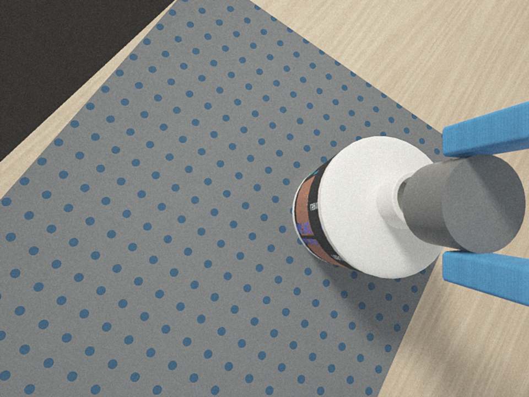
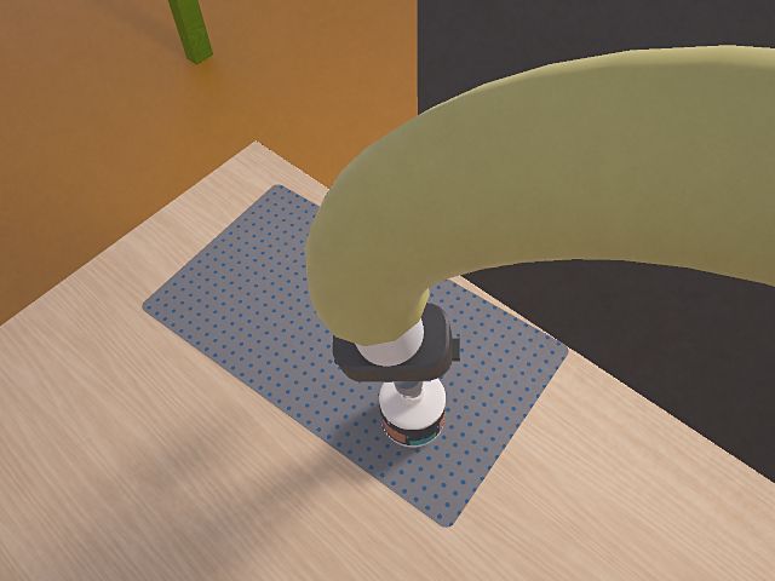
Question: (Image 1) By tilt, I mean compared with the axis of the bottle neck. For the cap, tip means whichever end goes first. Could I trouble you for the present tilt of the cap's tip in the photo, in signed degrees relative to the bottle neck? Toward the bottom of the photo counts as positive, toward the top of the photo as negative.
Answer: -7°

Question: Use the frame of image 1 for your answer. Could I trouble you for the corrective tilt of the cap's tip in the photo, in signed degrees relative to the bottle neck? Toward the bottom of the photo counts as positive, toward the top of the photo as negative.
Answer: +7°

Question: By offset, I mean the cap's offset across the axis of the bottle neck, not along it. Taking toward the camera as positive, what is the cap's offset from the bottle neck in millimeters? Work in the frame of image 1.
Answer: 2.5 mm

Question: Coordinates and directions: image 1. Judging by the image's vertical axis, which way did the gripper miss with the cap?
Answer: Down
